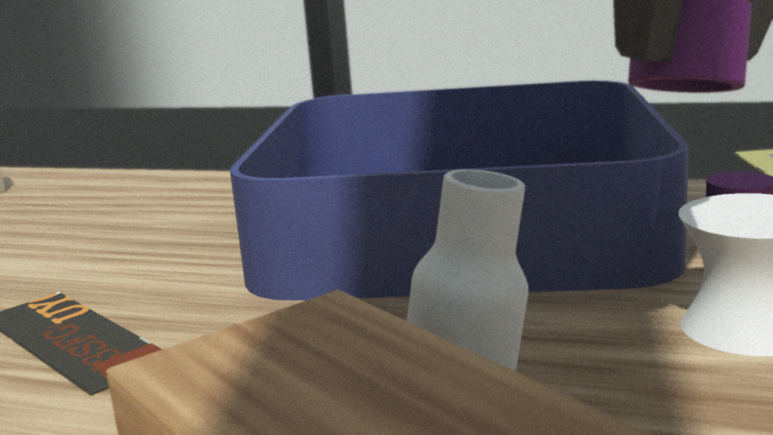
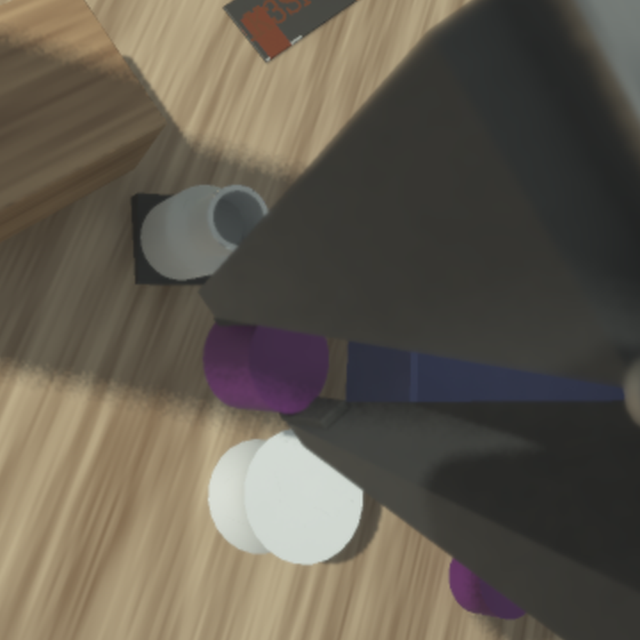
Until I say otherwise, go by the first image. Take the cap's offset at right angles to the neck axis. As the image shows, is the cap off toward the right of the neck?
Yes
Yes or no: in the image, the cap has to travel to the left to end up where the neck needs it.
Yes
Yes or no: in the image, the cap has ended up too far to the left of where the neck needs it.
No
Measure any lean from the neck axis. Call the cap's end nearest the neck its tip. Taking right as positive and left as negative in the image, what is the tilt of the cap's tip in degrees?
5°
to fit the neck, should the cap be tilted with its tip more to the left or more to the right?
left
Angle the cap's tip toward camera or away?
away
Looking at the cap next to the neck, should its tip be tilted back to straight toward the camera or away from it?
Its tip should be tilted back away from the camera.
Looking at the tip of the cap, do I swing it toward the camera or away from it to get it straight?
Away
